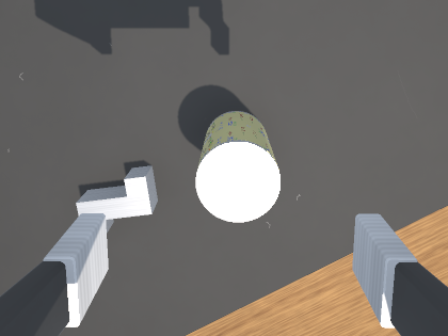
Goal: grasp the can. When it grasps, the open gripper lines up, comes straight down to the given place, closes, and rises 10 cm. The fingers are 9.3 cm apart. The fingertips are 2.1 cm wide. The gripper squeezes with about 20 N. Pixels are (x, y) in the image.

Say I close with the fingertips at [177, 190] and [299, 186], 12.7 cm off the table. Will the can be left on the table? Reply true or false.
true
